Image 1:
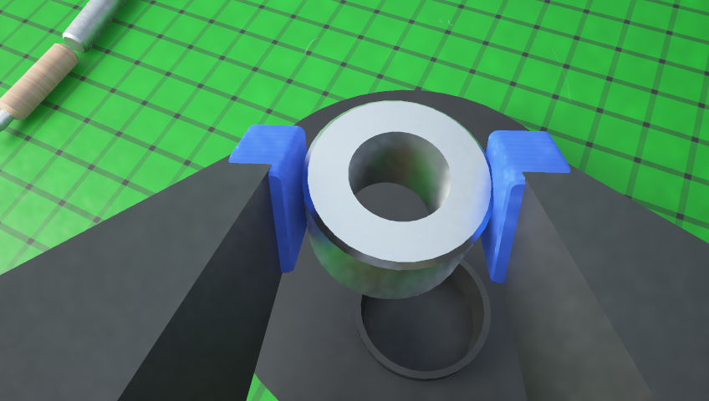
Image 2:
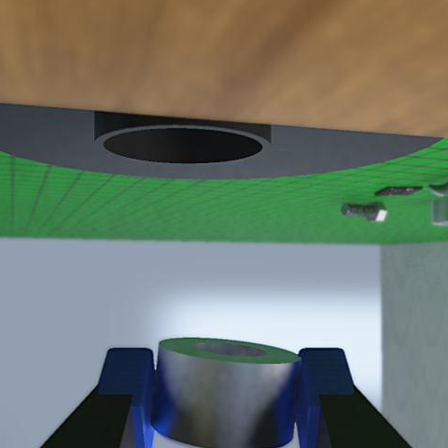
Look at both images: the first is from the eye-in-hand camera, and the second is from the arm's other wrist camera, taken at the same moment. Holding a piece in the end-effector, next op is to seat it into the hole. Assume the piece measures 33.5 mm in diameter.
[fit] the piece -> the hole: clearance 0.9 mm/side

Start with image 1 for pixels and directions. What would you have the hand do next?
Swing the piece's back end 6° to the left, pivoting on its leading end. Move the piece 11.0 mm to the right and 5.3 mm toward the viewer. Then slide it straight in.
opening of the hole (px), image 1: [421, 306]
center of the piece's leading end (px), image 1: [387, 219]
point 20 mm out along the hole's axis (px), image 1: [427, 287]
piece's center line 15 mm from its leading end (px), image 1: [396, 185]
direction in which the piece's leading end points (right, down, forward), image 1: [-0.04, 0.45, 0.89]
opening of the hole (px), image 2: [183, 148]
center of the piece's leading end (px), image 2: [229, 349]
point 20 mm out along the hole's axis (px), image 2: [183, 237]
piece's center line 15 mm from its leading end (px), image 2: [223, 413]
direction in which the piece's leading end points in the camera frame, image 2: [0.10, -0.99, 0.02]
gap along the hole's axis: 45.7 mm
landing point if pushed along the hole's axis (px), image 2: [229, 154]
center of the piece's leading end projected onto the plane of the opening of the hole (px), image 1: [386, 282]
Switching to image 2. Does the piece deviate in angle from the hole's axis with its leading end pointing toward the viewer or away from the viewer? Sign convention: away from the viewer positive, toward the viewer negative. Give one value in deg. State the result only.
-1
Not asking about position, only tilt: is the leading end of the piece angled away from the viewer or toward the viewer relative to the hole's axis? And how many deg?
toward, 1°
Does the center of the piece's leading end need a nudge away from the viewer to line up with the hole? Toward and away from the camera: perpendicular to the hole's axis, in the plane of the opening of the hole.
no
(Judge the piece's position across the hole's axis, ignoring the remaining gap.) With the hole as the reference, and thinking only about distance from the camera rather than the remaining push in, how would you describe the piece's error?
Further from the camera than the target
